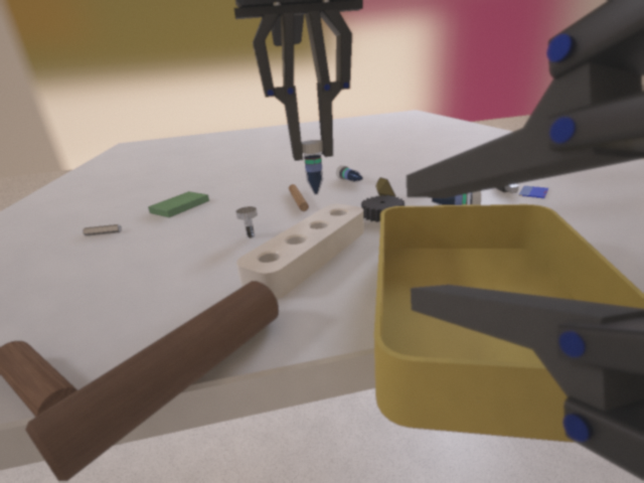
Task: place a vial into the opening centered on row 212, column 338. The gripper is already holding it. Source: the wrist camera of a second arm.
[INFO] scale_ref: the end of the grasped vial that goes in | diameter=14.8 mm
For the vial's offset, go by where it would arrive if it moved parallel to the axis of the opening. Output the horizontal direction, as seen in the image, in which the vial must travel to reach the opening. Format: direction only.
right
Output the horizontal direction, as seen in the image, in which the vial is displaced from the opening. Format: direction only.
left
